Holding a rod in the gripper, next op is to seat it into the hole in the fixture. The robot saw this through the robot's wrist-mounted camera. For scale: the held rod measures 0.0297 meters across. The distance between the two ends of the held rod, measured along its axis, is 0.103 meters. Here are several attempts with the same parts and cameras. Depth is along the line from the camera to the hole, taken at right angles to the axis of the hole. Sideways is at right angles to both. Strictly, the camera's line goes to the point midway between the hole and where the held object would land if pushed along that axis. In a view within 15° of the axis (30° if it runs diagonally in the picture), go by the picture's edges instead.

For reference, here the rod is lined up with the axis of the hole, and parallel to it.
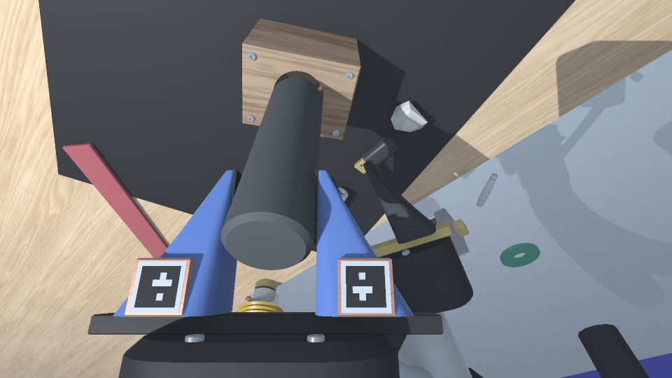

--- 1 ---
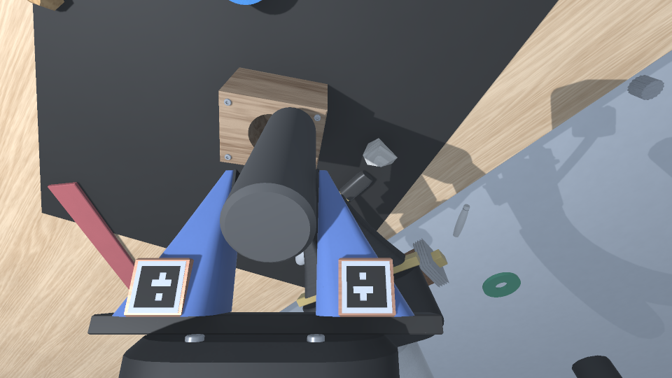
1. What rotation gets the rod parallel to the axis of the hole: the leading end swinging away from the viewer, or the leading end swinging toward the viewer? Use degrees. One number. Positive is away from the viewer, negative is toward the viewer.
-9.0

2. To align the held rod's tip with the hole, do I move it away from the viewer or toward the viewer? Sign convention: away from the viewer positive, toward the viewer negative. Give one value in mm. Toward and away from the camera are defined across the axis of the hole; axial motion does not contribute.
+12
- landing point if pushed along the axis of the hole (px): (292, 125)
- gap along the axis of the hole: 8 mm

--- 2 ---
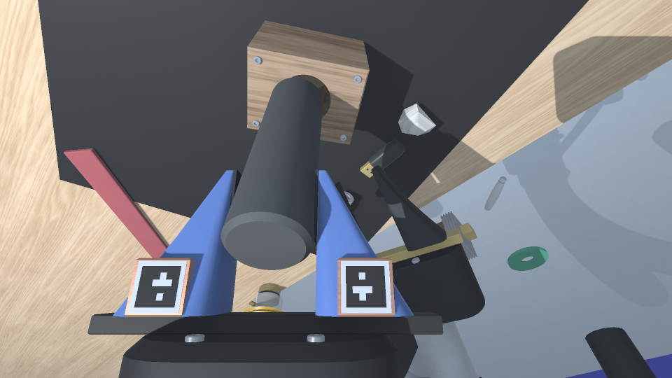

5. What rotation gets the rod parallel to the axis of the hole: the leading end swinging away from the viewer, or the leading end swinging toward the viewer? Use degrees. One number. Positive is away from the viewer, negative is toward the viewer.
0.0

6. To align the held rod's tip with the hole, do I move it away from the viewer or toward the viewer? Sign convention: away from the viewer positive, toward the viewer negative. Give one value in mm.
-2

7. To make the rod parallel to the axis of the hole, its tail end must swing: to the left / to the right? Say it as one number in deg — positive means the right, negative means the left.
0.0
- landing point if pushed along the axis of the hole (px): (297, 100)
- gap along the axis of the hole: 0 mm

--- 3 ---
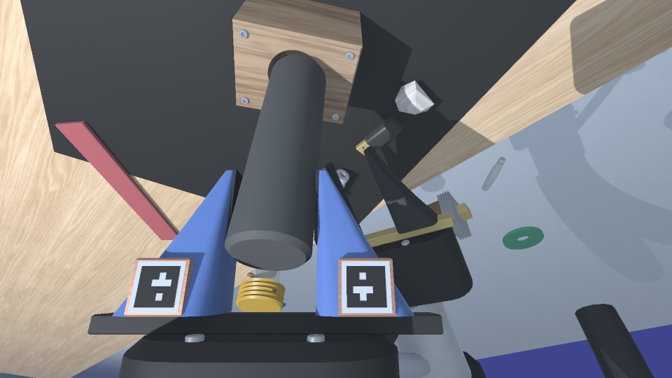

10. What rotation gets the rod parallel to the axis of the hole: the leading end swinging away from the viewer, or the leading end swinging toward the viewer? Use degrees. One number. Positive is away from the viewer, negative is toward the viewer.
+5.7

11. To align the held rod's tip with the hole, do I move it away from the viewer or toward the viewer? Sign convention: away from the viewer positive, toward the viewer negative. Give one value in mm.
+1

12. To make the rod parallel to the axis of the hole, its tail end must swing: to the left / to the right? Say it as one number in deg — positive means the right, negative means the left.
-1.5
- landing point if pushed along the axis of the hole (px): (299, 76)
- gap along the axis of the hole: 2 mm

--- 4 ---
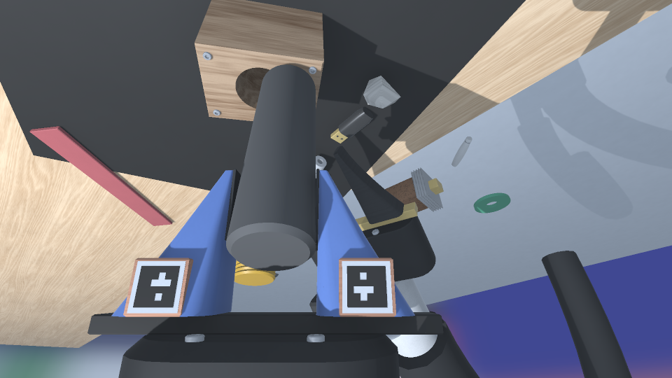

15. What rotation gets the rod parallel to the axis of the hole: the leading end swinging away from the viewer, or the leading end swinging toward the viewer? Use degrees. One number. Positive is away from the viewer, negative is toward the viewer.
-7.1

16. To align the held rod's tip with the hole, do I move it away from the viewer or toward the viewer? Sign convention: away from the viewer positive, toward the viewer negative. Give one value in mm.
+8

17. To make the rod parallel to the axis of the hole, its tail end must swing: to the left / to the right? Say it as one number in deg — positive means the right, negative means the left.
+1.7
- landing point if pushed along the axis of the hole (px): (289, 83)
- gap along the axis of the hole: 4 mm

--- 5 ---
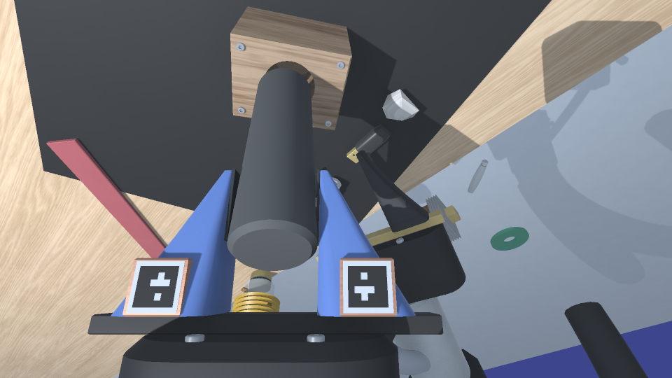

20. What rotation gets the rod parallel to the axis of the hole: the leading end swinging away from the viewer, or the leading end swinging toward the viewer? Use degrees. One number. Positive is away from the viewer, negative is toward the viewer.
+1.8

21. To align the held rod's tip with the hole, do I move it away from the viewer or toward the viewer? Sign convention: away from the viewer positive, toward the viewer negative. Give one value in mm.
0

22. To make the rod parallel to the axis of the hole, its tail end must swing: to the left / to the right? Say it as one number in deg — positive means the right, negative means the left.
-3.1
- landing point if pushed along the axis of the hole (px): (286, 84)
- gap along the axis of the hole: 8 mm

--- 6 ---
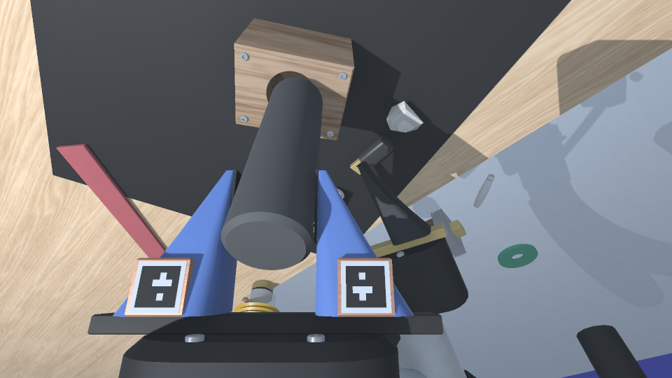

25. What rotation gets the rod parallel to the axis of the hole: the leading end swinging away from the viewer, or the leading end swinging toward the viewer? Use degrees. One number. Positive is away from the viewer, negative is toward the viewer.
0.0

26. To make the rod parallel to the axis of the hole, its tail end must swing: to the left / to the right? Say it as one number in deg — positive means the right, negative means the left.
0.0
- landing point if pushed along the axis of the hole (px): (298, 97)
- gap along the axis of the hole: 5 mm

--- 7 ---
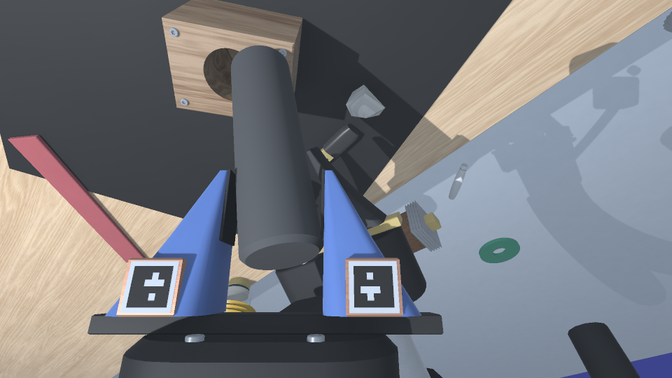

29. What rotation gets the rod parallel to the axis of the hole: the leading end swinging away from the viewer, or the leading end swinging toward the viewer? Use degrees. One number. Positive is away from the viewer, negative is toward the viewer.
+6.1

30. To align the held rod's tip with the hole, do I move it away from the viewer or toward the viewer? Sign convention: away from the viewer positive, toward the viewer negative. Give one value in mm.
+16

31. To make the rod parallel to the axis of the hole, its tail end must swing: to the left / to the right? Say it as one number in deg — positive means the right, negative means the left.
-19.7
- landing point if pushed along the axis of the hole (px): (262, 65)
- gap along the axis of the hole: 5 mm
